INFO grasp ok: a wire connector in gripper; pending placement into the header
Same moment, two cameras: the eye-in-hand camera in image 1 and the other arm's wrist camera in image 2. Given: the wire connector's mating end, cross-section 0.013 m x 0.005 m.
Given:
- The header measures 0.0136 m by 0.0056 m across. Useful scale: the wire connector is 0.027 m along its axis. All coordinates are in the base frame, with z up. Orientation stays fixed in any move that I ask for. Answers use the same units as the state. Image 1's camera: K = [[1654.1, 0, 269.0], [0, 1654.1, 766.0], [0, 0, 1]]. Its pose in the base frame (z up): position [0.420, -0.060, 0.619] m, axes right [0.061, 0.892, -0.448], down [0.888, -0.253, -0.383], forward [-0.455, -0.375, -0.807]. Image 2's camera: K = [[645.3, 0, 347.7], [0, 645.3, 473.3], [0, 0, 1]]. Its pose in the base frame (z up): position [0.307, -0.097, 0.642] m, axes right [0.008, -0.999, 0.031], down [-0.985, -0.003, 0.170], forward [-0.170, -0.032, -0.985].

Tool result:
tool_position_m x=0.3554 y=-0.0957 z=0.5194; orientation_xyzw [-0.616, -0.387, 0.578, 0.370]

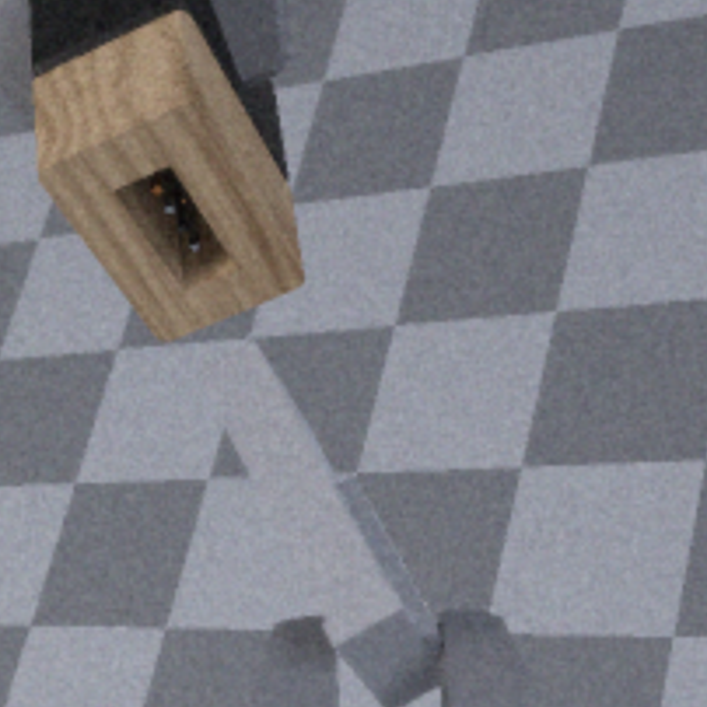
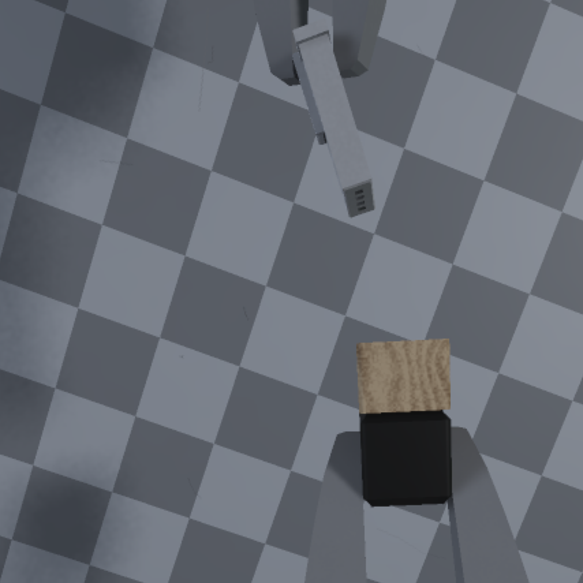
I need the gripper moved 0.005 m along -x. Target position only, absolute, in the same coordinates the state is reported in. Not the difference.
x=0.3504 y=-0.0957 z=0.5194
